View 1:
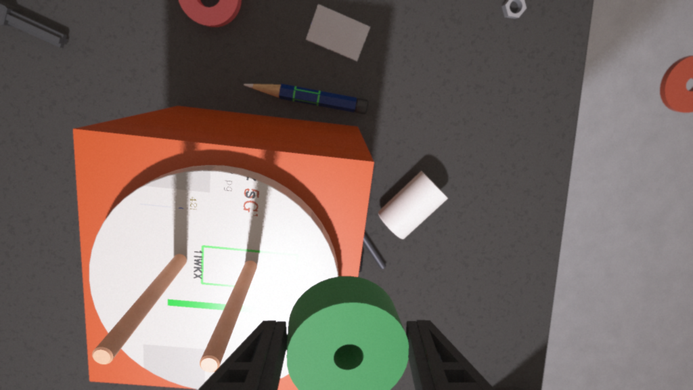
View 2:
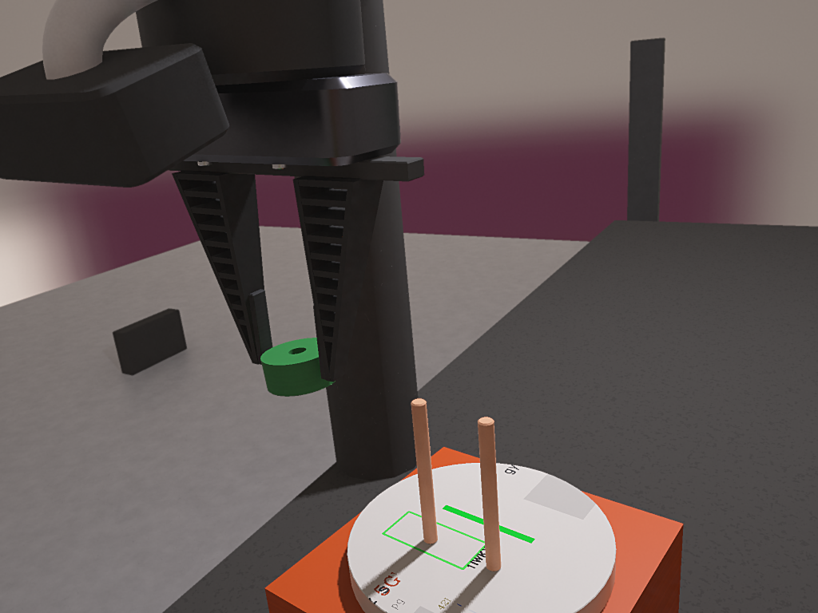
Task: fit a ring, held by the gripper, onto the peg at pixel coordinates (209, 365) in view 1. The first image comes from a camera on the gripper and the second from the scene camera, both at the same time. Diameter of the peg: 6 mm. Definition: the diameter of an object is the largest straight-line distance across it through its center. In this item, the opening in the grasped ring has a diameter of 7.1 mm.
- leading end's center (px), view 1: [343, 324]
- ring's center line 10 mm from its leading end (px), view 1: [347, 349]
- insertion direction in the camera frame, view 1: [-0.03, -0.28, 0.96]
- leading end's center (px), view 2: [303, 381]
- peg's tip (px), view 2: [418, 401]
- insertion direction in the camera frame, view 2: [0.08, 0.94, 0.33]
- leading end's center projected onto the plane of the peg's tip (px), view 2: [307, 406]
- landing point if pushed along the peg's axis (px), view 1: [342, 302]
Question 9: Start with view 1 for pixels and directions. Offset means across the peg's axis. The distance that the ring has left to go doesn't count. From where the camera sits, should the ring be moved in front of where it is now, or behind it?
behind
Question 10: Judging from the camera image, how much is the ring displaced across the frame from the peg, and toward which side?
33.8 mm toward the right
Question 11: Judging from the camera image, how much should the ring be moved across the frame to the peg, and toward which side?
33.8 mm toward the left
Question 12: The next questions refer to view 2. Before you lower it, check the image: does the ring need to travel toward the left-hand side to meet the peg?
No
